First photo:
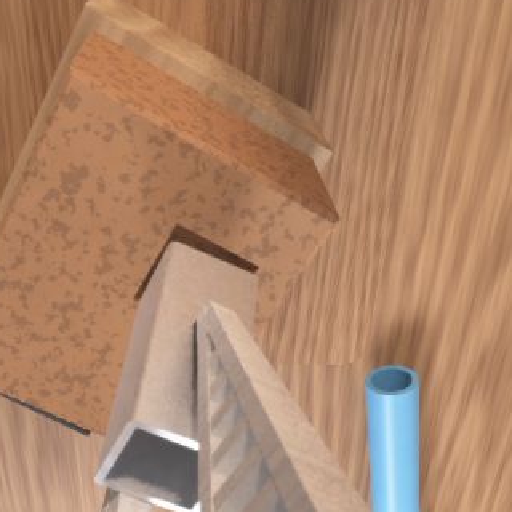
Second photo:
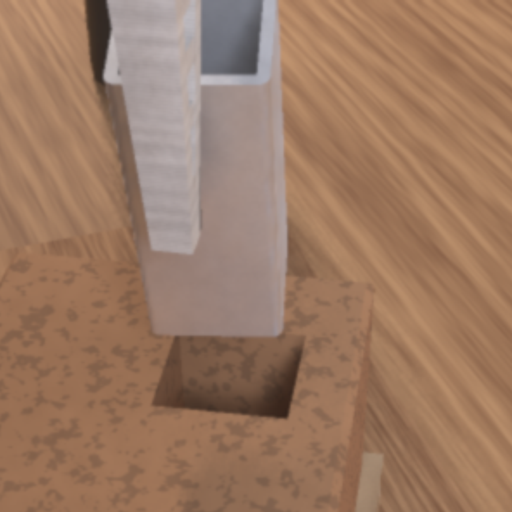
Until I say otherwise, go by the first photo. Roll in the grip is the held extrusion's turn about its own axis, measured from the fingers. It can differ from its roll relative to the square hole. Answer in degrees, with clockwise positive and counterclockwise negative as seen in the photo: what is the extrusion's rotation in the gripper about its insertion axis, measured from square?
-5°

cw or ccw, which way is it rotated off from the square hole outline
ccw

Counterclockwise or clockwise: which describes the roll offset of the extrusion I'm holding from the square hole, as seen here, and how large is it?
Counterclockwise, 5°.

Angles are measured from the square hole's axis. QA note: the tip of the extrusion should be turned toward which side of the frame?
Left

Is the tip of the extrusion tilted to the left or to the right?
The tip is tilted to the right.

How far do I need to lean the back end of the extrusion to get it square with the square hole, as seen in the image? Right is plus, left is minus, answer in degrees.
7°

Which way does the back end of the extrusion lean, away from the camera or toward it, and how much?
Away from the camera, 12 degrees.

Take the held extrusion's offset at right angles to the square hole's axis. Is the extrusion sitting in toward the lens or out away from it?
in

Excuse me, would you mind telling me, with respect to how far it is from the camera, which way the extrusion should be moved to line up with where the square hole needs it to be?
Farther from the camera

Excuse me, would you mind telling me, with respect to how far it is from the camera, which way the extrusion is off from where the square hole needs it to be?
Too near the camera
